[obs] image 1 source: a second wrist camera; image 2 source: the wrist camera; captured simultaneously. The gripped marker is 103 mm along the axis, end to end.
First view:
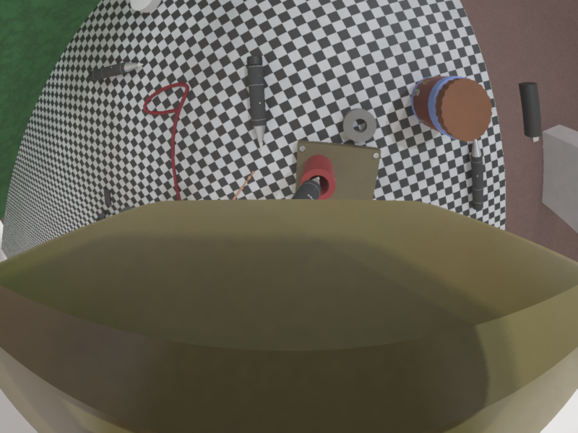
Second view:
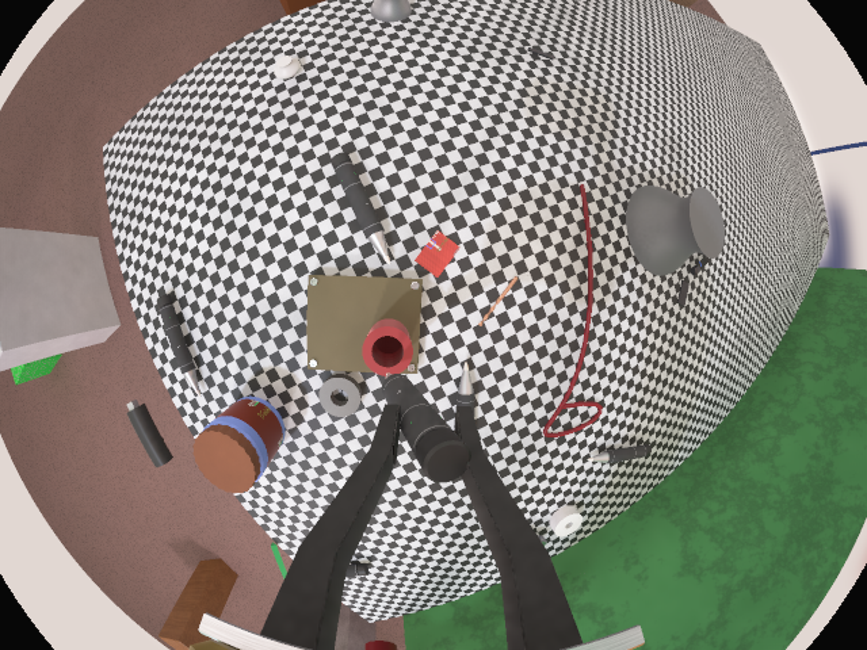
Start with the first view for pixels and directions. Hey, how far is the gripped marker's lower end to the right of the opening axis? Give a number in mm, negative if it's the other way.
0
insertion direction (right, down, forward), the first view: [0.12, -0.50, 0.86]
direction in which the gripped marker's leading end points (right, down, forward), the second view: [-0.31, -0.13, 0.94]
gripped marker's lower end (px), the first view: (318, 177)
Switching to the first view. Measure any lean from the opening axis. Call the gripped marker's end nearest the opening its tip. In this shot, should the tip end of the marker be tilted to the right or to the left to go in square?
It should be tilted to the left.
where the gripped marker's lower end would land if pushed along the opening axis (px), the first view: (318, 173)
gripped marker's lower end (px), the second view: (387, 374)
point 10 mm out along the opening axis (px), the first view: (317, 190)
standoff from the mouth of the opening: 11 mm
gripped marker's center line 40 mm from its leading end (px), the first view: (306, 196)
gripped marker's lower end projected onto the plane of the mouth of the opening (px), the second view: (387, 369)
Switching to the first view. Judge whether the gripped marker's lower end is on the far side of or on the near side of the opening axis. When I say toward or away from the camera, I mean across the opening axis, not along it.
near side
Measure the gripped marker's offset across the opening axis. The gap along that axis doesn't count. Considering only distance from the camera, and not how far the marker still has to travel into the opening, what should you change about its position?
Move it farther from the camera
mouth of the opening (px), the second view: (387, 351)
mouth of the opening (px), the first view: (317, 185)
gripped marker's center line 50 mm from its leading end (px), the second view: (407, 404)
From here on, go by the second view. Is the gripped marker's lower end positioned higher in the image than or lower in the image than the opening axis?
lower
